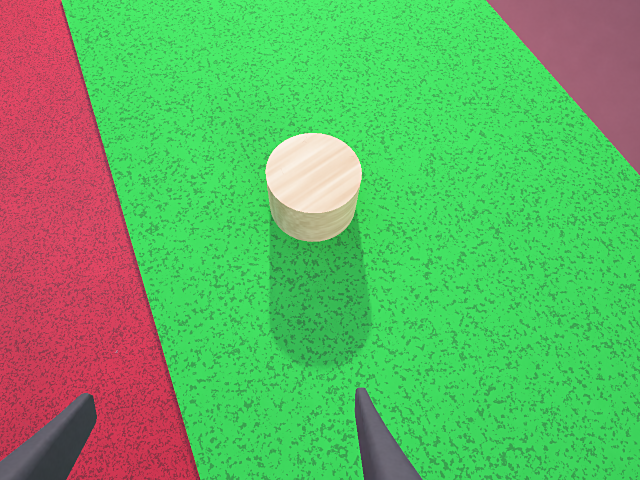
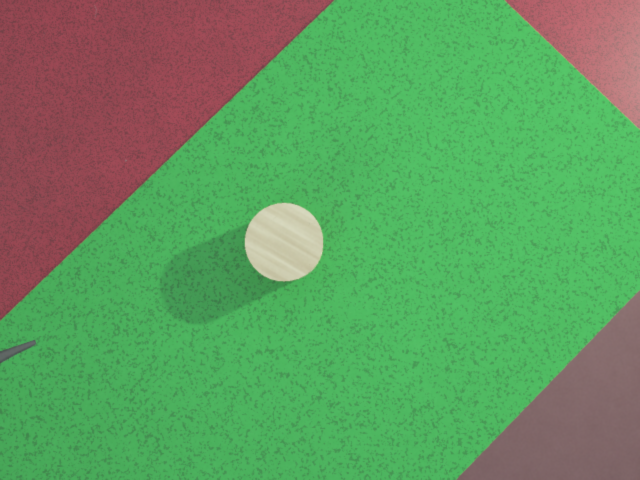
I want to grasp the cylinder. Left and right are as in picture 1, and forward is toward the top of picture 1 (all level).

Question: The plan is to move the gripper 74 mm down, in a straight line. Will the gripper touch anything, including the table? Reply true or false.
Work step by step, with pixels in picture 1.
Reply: Path of the gripper's tip: (226, 403) to (256, 425)
Height above the table: 122 mm to 48 mm
Nothing is in the way.
Answer: false

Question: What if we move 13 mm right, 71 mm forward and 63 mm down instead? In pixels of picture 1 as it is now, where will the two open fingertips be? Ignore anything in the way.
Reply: (221, 247) and (363, 245)

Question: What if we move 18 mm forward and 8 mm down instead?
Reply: (122, 338) and (349, 334)

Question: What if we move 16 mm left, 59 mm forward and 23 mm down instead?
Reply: (115, 227) and (296, 225)

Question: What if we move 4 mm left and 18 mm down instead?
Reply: (109, 413) and (335, 408)

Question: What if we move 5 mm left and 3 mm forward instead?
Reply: (76, 391) and (332, 386)

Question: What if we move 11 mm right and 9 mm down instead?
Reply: (156, 410) and (395, 405)

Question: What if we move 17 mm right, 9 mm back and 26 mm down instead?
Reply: (190, 450) and (407, 444)
